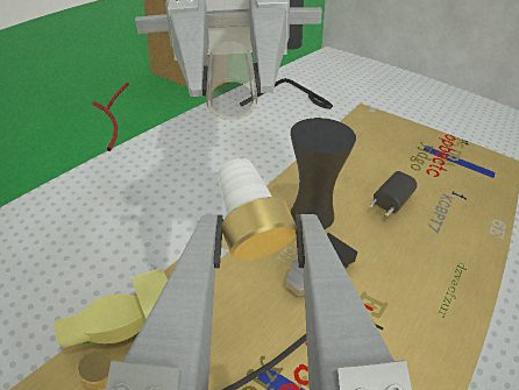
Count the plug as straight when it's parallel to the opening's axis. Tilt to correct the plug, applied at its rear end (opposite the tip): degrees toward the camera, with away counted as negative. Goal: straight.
11°

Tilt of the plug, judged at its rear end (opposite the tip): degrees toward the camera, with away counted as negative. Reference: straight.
-11°

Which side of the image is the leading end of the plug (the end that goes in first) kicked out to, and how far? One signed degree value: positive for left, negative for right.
16°

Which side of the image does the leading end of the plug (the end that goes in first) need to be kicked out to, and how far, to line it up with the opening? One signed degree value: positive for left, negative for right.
-16°

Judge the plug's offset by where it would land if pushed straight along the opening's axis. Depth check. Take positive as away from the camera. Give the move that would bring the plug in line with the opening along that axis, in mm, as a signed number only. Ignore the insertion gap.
-11.9

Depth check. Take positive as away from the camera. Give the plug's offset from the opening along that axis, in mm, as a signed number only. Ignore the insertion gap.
+11.9
